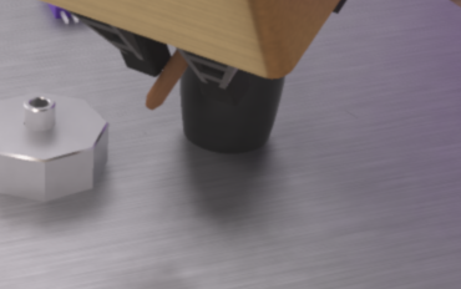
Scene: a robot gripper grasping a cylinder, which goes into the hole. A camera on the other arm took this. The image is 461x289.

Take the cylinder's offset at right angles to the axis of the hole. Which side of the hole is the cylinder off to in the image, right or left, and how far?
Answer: Right, 29.1 mm
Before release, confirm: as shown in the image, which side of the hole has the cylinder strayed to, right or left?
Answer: Right
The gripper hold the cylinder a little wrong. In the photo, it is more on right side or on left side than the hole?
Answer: Right side
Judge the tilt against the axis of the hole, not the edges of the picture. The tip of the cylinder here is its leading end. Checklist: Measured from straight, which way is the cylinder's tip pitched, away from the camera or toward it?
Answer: The tip is pitched 18.1° away from the camera.
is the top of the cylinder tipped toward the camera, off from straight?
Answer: yes
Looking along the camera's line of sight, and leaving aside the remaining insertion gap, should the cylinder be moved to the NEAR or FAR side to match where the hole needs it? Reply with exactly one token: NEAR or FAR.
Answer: FAR
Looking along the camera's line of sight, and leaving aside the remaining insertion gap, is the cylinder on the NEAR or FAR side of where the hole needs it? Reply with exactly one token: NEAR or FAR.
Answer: NEAR
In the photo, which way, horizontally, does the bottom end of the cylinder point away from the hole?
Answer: Left
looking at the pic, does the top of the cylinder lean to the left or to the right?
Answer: right
